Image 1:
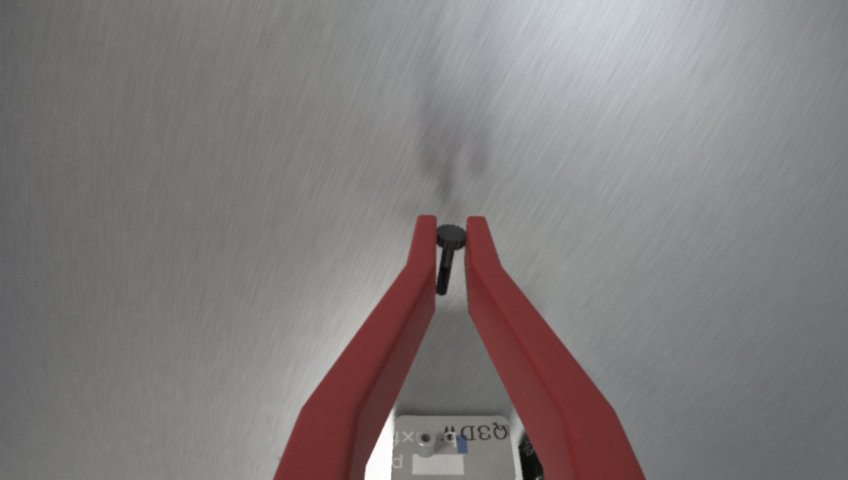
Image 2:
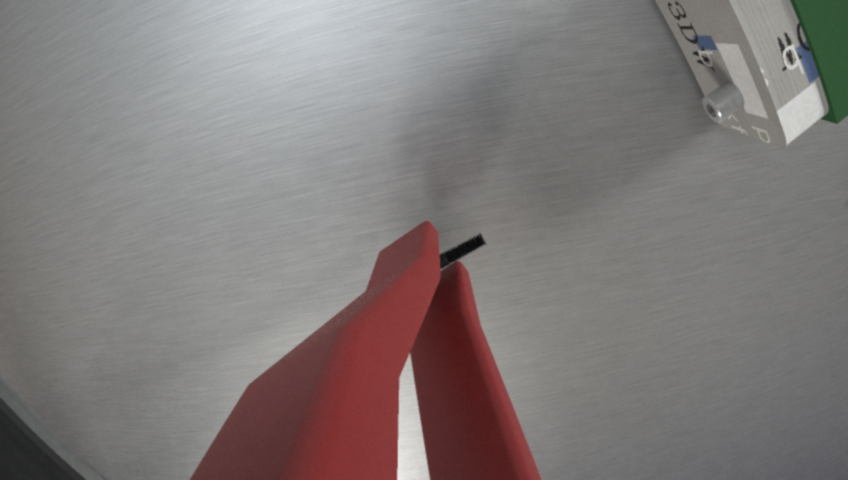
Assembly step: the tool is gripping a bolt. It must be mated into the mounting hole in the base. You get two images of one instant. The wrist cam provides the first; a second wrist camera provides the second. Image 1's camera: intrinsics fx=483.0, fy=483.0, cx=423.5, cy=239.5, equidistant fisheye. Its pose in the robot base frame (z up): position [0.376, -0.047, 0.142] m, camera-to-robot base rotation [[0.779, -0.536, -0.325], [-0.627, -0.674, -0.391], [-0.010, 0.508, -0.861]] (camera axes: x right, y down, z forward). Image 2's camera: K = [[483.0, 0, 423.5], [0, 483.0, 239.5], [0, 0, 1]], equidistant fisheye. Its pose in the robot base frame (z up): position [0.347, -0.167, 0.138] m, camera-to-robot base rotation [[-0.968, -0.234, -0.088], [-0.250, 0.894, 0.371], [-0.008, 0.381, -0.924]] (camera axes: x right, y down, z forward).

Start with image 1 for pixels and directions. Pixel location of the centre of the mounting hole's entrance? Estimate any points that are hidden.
[426, 437]
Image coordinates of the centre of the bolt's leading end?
[441, 292]
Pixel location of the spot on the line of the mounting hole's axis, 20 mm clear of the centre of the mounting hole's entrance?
[426, 408]
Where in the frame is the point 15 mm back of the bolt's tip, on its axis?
[447, 254]
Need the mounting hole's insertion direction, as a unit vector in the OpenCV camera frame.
[-0.01, 0.86, 0.51]
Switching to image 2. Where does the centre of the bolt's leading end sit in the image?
[483, 238]
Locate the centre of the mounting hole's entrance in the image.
[711, 110]
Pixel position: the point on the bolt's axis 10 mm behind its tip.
[451, 255]
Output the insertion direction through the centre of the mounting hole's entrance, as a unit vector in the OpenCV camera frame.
[0.81, -0.54, -0.23]
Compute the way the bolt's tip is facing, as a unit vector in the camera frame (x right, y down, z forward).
[0.87, -0.47, -0.16]
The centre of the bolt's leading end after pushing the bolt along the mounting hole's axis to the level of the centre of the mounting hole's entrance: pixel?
[695, 96]
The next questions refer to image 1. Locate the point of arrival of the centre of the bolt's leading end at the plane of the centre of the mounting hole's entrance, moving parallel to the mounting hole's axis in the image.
[435, 427]
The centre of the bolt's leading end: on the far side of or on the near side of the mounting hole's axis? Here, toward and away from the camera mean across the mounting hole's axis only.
far side
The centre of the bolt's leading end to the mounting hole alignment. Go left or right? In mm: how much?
4 mm left
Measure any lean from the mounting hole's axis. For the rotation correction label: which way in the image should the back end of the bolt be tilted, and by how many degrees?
Left, 6.1°
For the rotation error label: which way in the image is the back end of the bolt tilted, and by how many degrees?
Right, 6.1°
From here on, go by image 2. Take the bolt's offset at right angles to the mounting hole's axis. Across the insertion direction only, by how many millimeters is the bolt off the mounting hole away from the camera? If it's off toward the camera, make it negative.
+4 mm
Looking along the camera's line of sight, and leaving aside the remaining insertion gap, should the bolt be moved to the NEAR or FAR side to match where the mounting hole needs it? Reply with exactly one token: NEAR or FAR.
NEAR
